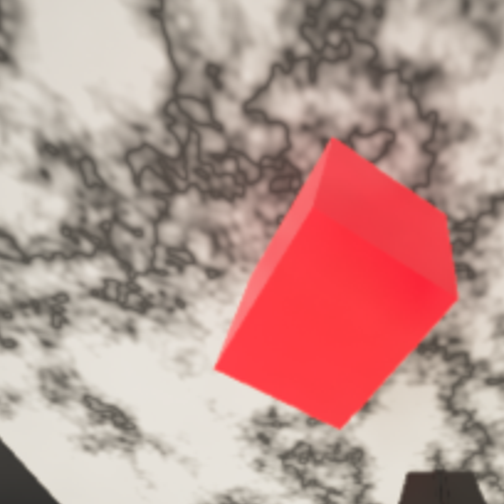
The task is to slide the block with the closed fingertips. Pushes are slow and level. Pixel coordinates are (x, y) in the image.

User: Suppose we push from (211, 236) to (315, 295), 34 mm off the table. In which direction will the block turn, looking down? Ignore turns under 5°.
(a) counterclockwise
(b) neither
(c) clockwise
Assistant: b
